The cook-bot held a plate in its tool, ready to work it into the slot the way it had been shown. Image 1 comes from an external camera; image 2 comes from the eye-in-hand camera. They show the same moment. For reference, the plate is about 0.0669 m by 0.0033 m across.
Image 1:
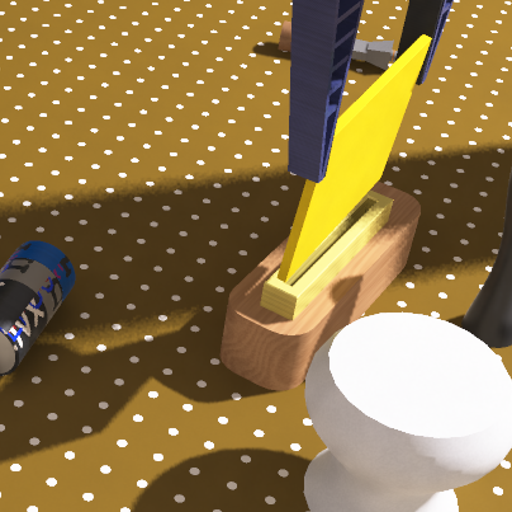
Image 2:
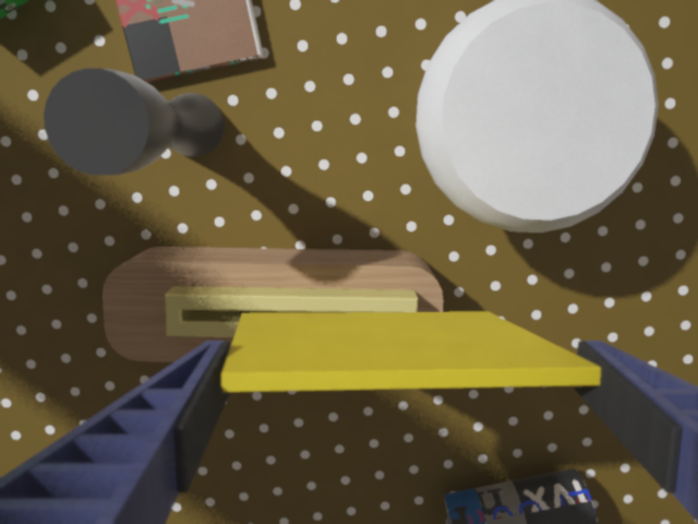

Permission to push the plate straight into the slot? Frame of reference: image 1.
Not yet. Swing the plate's back end 4.5° left and 8.0° farther from the camera, pivoting on its leading end. Shift the plate 1.4 mm right and 23.4 mm farther from the camera. Then push it straight in.

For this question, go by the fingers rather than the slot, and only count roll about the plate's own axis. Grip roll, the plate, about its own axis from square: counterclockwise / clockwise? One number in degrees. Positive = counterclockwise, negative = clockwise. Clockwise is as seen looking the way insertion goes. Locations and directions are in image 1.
-0.7
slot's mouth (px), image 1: [332, 238]
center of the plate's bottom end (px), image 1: [330, 226]
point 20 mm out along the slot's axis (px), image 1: [342, 194]
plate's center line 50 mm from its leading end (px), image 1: [368, 113]
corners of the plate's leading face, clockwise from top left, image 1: [372, 173], [380, 178], [285, 283], [276, 278]
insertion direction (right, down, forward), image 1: [-0.05, 0.76, 0.65]
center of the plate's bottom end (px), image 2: [367, 318]
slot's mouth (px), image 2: [291, 317]
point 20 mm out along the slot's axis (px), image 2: [285, 339]
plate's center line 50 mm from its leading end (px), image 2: [404, 363]
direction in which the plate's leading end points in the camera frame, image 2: [-0.10, -0.08, 0.99]
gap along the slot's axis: 21.8 mm
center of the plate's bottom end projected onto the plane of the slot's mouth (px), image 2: [365, 297]
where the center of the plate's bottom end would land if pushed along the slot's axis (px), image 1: [319, 275]

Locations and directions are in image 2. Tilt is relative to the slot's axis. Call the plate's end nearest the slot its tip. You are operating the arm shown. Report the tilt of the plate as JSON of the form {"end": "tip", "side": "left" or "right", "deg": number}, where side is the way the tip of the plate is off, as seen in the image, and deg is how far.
{"end": "tip", "side": "left", "deg": 5.3}

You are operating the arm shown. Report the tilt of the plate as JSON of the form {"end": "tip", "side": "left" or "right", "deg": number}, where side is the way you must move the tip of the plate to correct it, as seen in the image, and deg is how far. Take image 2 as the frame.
{"end": "tip", "side": "right", "deg": 5.3}
